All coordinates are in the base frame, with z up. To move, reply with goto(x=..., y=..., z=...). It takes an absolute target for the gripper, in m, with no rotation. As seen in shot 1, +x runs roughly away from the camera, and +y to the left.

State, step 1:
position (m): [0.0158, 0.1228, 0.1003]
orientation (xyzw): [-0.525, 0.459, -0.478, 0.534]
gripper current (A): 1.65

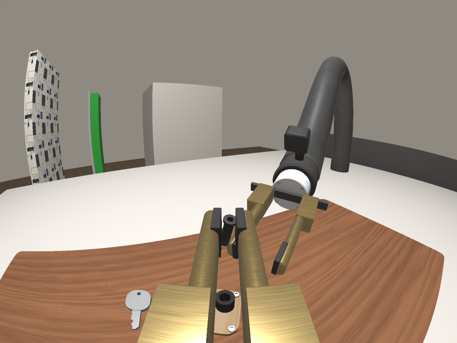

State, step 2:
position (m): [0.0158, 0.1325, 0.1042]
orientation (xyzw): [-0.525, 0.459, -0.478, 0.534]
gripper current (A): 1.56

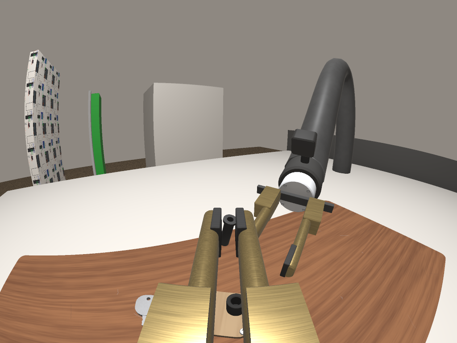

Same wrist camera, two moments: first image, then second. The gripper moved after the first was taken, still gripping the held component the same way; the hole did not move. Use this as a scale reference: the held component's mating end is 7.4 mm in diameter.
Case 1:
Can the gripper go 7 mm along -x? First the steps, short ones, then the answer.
Now at [0.0158, 0.1325, 0.1042]
Move by [-0.0070, 0.0000, 0.0000]
x: 0.0158 - 0.0070 = 0.0088
y: 0.1325 + 0.0000 = 0.1325
z: 0.1042 + 0.0000 = 0.1042
So: goto(x=0.0088, y=0.1325, z=0.1042)
